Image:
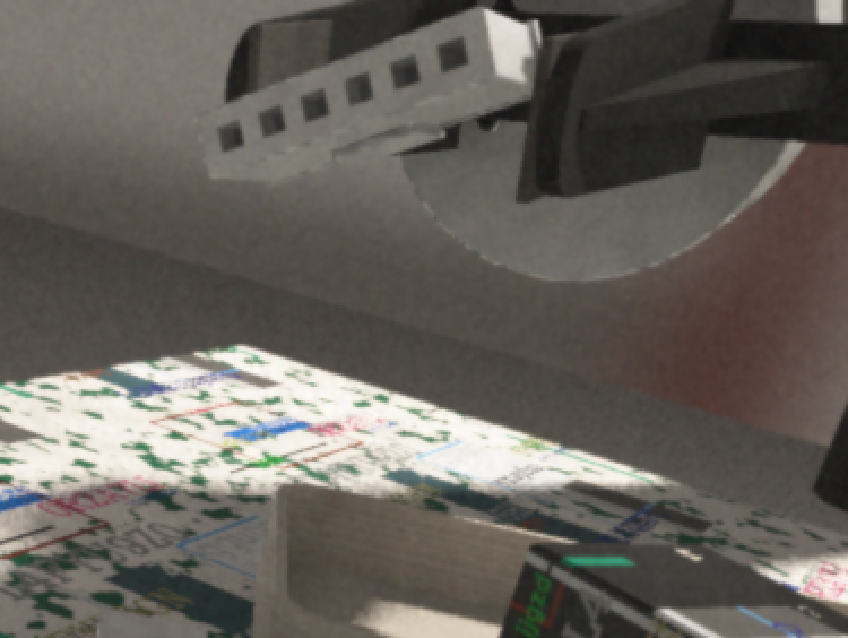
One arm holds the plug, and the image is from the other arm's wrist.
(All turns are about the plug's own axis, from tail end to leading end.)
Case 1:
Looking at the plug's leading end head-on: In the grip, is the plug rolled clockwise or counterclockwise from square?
Counterclockwise
